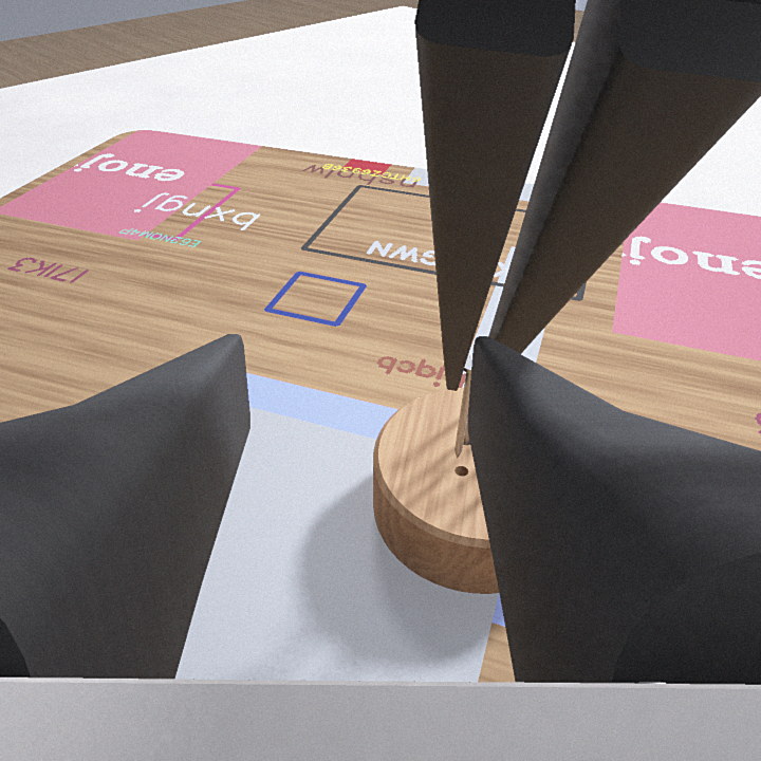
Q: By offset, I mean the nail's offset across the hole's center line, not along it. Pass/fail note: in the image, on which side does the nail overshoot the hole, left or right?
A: Left
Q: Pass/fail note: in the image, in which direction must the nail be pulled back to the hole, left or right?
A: Right
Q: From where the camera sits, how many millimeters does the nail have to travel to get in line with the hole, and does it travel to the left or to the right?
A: 1 mm, to the right
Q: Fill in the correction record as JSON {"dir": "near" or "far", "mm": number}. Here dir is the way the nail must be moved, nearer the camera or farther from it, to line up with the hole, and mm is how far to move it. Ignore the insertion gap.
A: {"dir": "near", "mm": 1}
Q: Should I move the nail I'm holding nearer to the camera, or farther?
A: I should move it nearer.
